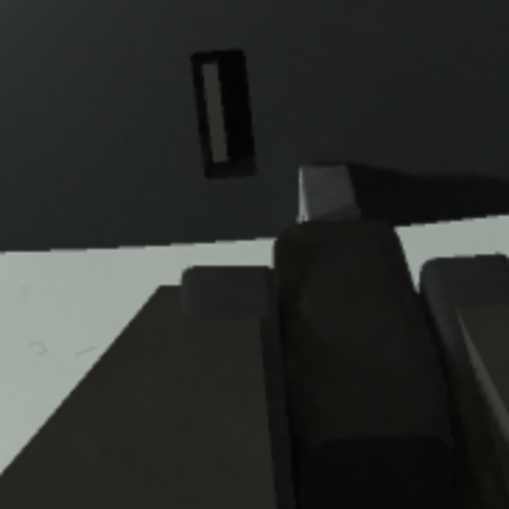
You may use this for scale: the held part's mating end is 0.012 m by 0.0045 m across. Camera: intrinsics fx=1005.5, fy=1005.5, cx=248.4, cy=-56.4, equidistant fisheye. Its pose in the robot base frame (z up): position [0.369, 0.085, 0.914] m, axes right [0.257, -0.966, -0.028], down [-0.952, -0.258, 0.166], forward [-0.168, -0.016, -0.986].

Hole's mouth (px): (224, 115)
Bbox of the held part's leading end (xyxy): [297, 164, 348, 275]
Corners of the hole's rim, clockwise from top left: (189, 52), (244, 48), (257, 176), (204, 179)
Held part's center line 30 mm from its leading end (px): (359, 428)
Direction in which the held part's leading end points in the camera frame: [-0.02, -0.23, 0.97]
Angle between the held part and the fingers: 9.8°
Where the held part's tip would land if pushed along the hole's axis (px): (321, 218)

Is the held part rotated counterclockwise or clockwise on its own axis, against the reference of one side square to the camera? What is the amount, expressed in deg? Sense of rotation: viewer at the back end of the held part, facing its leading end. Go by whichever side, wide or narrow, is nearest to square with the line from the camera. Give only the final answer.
Clockwise, 10.2°

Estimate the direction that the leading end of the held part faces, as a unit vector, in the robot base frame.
[0.05, 0.06, -1.00]

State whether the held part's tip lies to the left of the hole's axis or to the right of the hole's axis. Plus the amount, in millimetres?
Right, 9.2 mm

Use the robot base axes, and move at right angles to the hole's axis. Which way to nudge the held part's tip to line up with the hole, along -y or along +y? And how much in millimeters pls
+y, 11.5 mm

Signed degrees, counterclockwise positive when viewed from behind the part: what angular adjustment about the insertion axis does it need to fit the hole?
+5.3

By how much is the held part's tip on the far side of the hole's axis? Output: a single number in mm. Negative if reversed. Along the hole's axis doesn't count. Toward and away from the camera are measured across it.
10.4

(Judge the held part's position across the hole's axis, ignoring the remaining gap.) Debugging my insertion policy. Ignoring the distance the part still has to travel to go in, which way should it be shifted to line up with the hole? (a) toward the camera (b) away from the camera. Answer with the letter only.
a

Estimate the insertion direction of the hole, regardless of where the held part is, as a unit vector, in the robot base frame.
[0.00, 0.00, -1.00]

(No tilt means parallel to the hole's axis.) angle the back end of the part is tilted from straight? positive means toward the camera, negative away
-3.6°

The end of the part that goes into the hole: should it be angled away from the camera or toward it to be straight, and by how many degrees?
Away from the camera, 3.6°

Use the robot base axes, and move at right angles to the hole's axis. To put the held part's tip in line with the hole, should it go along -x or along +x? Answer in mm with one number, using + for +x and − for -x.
7.7
